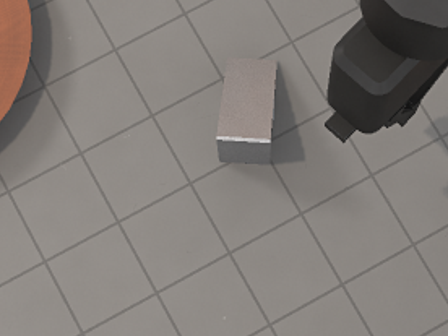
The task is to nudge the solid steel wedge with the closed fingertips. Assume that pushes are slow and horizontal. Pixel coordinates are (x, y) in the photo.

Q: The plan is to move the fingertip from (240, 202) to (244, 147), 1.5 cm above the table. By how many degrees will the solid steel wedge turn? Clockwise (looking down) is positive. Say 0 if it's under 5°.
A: 0
